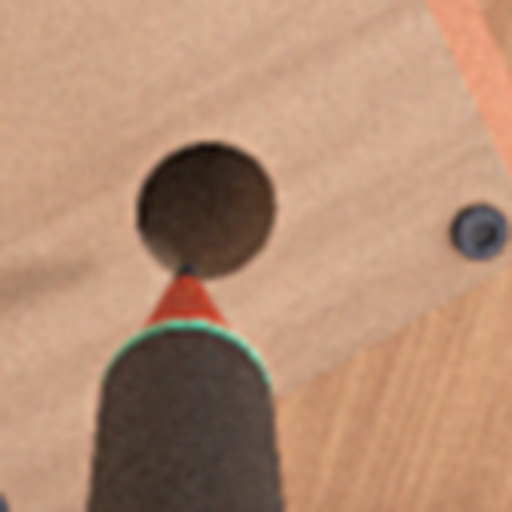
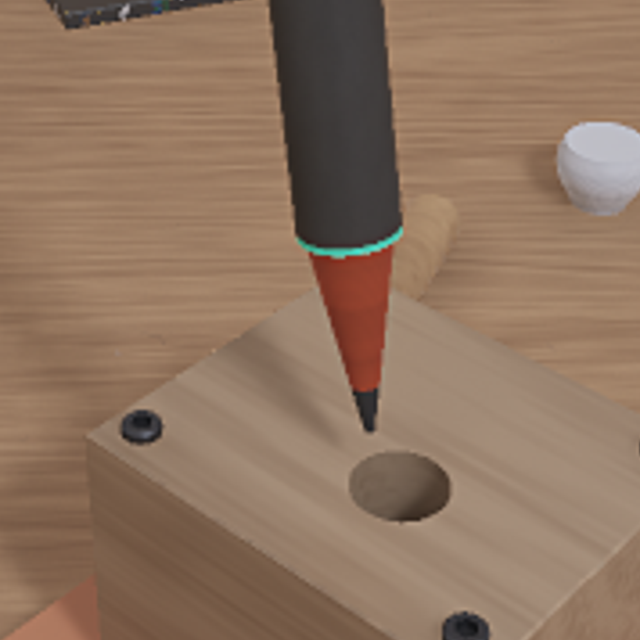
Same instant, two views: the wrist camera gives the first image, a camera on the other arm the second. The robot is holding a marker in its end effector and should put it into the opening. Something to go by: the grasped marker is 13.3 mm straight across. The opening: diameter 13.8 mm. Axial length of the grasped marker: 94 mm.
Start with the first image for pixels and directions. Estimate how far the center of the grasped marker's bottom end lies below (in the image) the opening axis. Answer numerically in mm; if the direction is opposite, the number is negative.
+3.2
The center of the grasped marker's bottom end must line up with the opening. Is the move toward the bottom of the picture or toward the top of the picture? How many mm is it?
3.2 mm up
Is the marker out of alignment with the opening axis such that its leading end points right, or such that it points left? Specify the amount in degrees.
11 degrees right
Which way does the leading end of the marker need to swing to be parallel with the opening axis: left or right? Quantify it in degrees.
11 degrees left
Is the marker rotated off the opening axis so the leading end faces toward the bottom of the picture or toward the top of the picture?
Up
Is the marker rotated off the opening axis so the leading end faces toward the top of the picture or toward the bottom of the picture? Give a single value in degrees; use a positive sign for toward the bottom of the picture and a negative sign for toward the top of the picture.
-3
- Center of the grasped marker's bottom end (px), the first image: [185, 269]
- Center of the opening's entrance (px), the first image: [206, 211]
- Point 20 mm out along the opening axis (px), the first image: [253, 272]
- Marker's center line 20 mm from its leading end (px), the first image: [185, 356]
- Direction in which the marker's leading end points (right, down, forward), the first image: [0.00, -0.31, 0.95]
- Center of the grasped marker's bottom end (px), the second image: [369, 430]
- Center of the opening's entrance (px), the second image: [399, 485]
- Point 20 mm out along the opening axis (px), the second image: [407, 366]
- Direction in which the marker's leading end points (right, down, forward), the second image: [0.10, 0.91, 0.41]
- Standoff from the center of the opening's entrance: 7.7 mm
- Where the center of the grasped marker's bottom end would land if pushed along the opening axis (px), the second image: [367, 474]
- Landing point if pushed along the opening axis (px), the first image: [170, 246]
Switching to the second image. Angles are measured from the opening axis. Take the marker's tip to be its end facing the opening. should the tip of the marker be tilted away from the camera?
yes
